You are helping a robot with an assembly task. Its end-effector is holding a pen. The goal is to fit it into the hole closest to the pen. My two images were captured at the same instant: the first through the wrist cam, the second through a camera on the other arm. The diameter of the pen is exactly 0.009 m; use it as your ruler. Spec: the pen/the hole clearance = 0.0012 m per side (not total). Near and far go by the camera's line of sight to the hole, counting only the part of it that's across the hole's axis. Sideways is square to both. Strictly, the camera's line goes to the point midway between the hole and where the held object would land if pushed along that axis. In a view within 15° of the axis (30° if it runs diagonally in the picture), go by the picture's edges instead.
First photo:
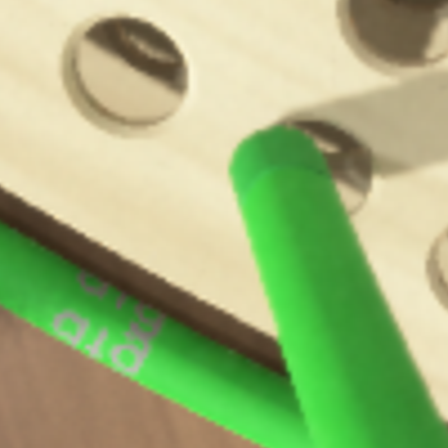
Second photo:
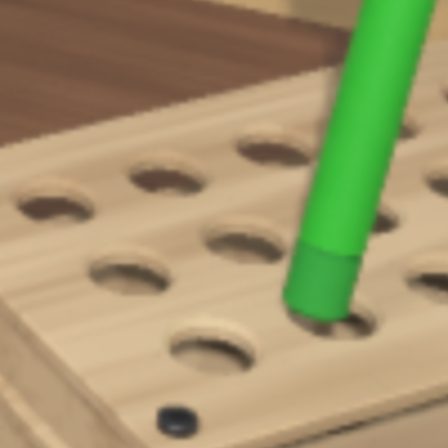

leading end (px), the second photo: (312, 311)
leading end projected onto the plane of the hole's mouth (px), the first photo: (277, 159)
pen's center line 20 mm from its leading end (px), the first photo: (311, 263)
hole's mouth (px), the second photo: (333, 312)
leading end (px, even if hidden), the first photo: (275, 164)
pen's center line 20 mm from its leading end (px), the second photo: (350, 177)
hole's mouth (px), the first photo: (311, 178)
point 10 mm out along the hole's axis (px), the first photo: (297, 224)
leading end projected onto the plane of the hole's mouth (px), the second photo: (311, 318)

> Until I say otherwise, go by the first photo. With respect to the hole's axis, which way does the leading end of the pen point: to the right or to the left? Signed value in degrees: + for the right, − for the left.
-16

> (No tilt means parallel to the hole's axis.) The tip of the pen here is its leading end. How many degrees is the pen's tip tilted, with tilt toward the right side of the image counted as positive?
-16°
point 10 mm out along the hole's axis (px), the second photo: (343, 252)

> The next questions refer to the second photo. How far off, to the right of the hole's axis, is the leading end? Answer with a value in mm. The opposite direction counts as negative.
-2.7

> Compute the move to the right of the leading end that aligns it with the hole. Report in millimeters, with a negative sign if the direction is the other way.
+2.7
